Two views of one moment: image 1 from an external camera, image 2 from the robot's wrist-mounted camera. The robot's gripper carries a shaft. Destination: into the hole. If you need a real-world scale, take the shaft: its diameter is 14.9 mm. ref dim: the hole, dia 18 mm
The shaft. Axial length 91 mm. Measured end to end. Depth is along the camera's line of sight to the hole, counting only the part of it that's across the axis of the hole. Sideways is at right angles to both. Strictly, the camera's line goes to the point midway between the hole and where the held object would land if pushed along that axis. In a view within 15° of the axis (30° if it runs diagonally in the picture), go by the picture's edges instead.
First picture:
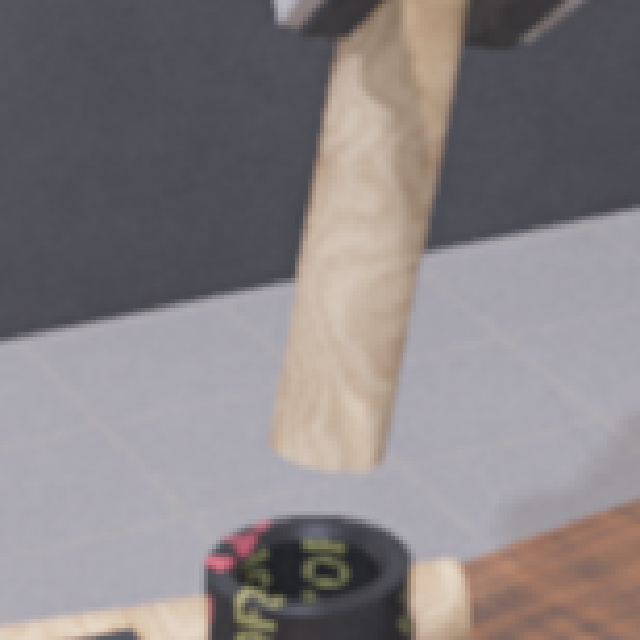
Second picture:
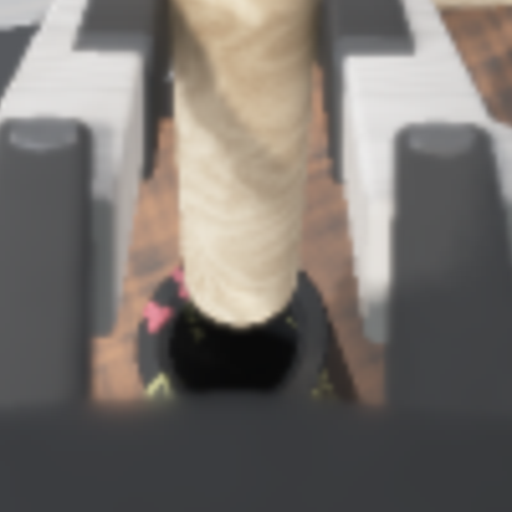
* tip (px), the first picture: [327, 447]
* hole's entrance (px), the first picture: [308, 560]
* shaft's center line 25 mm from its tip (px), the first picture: [359, 267]
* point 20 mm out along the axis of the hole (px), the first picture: [304, 420]
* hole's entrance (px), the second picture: [231, 336]
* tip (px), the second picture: [241, 268]
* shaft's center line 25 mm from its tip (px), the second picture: [242, 181]
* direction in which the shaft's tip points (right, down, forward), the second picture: [-0.01, 0.62, 0.78]
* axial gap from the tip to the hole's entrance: 14 mm
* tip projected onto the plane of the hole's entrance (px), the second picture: [260, 310]
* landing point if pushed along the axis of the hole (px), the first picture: [330, 544]

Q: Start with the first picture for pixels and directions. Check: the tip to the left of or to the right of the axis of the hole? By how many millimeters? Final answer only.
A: right, 3 mm

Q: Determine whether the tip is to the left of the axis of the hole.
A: no

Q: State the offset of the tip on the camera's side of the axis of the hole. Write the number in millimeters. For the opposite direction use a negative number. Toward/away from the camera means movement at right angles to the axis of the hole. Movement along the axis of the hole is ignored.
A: -4

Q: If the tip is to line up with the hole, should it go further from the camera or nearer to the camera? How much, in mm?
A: nearer, 4 mm

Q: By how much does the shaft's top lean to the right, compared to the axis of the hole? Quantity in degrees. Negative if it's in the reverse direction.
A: 11

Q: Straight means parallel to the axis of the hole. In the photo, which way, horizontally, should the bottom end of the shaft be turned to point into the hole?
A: Right

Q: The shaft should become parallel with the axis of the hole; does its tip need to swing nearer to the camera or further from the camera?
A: further

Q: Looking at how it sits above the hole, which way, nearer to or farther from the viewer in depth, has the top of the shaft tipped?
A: Away from the viewer

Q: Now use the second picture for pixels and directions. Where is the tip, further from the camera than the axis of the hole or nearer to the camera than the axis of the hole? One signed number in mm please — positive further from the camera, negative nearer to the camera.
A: 1

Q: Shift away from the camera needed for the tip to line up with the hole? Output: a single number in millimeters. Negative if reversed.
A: -1
